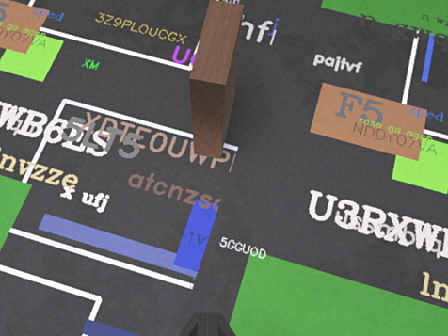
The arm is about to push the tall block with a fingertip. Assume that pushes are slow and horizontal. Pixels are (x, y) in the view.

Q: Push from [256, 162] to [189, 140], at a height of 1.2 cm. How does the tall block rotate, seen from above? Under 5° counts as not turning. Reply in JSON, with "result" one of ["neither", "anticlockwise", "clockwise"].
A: {"result": "clockwise"}
